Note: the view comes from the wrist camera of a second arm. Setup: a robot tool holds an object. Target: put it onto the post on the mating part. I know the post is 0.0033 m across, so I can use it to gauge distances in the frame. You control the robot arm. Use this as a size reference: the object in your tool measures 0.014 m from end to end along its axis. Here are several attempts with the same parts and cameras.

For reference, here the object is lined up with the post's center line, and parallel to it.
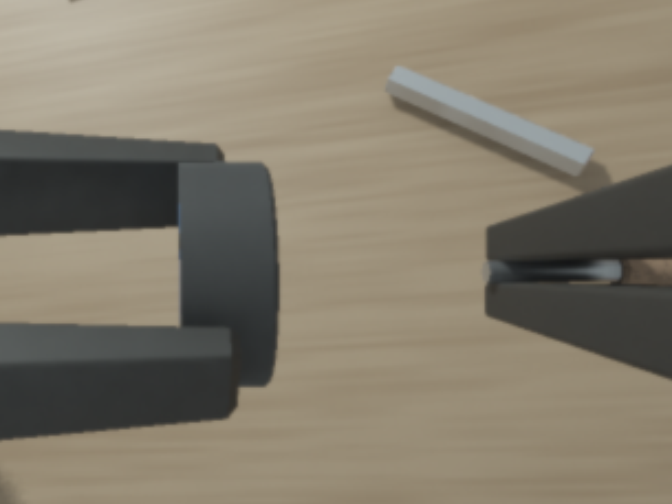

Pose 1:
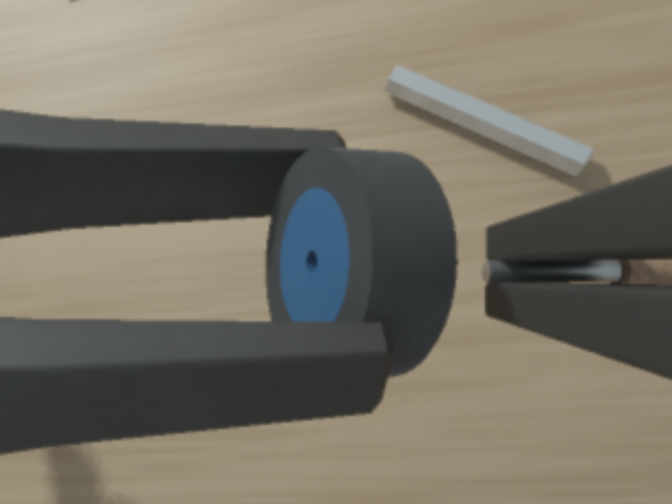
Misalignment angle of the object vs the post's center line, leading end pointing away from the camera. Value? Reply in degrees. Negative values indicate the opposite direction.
17
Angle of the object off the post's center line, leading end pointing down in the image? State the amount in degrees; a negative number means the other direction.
2

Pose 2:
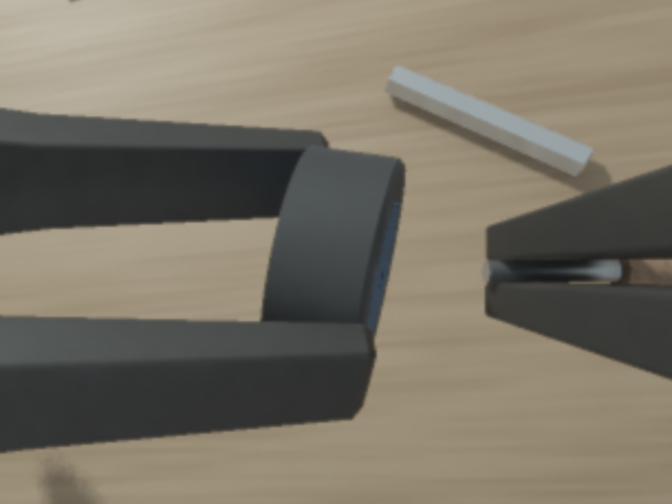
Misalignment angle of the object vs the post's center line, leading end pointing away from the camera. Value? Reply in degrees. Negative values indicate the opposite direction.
-18
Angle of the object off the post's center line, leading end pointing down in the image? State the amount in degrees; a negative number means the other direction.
12

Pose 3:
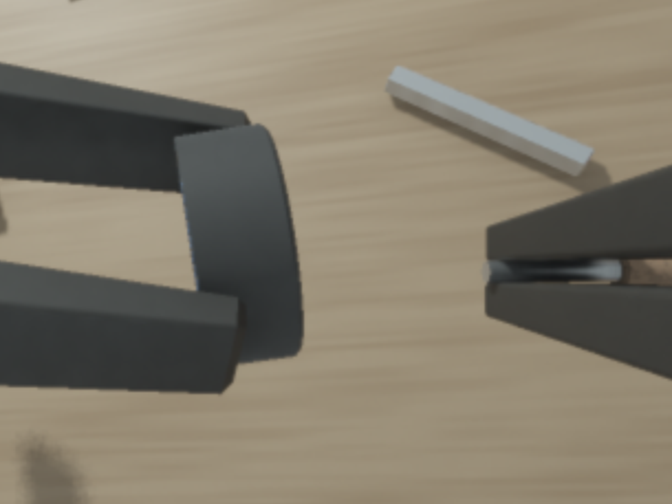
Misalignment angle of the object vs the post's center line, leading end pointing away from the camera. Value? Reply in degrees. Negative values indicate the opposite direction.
-1
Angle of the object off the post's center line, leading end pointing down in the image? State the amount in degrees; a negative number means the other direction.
-8

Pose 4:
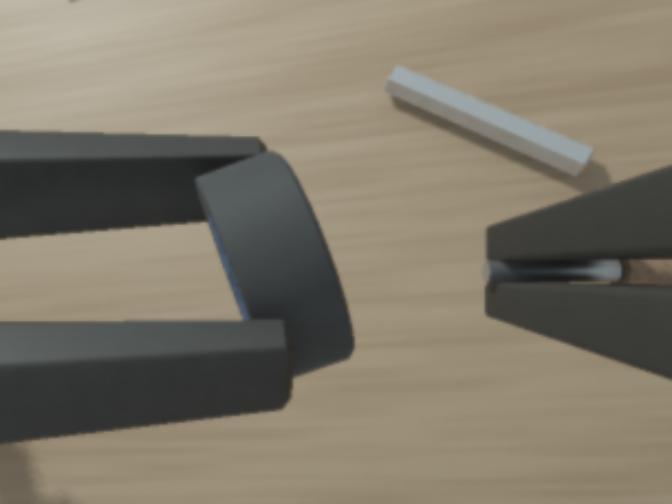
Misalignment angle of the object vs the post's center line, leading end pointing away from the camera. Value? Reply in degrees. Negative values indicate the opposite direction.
-1
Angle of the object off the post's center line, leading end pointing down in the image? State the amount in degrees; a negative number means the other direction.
-19

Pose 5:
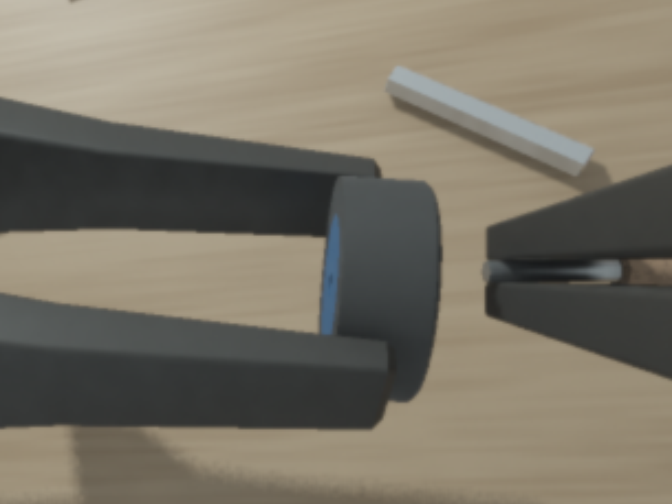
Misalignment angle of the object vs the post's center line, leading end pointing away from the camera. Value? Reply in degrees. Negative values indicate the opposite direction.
-5
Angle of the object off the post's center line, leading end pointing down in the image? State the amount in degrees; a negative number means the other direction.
5

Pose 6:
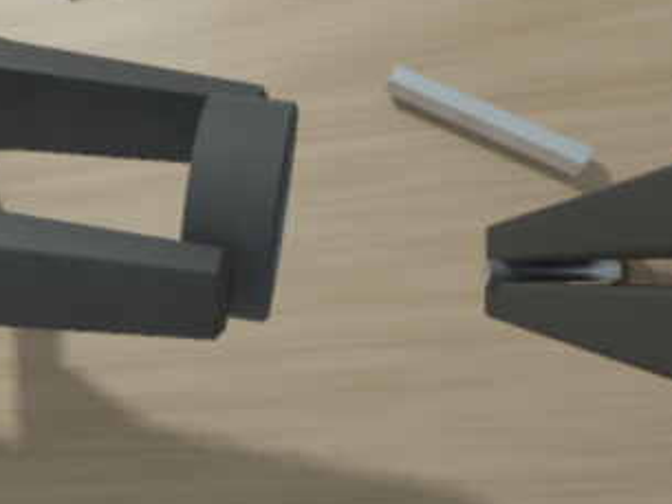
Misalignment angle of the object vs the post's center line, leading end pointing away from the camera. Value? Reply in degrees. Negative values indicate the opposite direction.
-9
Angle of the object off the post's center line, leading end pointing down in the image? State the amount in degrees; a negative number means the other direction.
9

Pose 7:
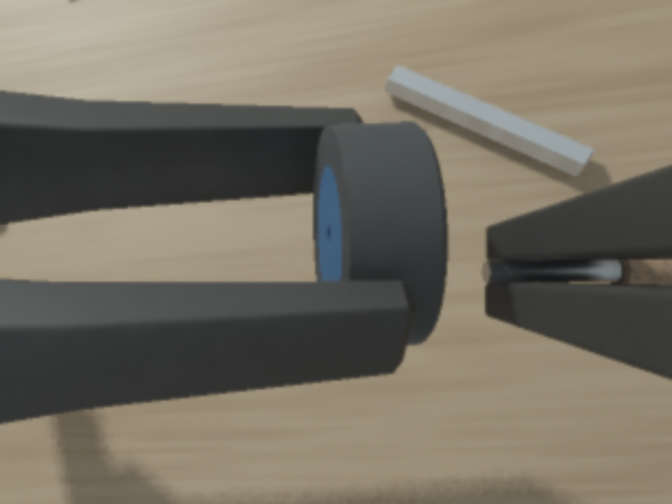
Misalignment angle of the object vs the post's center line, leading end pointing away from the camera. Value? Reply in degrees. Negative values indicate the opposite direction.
-1
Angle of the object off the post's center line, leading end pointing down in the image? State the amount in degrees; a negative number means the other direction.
-1
